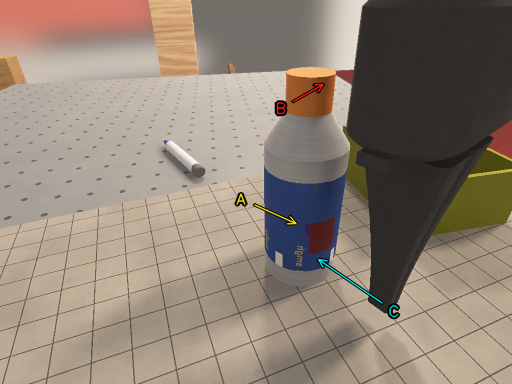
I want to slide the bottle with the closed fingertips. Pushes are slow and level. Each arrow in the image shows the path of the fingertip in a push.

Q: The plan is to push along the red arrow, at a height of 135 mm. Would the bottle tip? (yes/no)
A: yes
